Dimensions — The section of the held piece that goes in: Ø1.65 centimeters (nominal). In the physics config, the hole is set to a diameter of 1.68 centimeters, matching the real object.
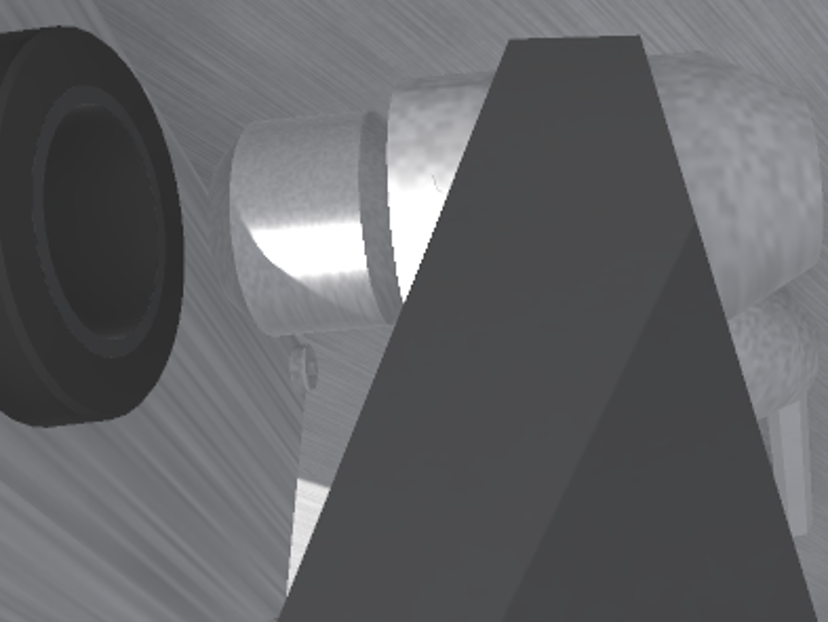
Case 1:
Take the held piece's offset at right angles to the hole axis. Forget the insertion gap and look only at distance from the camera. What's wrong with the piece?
Too far from the camera.
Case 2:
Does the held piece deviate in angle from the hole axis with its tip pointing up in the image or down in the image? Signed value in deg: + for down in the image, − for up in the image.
-1
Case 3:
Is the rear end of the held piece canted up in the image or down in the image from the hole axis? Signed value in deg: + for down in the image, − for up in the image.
1
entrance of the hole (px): (106, 220)
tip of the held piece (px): (235, 231)
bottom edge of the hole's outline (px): (120, 338)
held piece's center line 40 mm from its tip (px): (754, 182)
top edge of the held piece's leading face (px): (228, 156)
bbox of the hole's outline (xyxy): [42, 103, 157, 338]
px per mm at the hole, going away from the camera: 6.6
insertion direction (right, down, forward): [-0.99, 0.12, 0.03]
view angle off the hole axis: 65°
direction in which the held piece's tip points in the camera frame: [-1.00, 0.09, 0.02]
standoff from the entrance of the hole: 6.6 mm
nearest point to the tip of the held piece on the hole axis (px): (198, 209)
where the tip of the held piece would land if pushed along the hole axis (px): (150, 241)
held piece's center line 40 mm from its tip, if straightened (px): (754, 168)
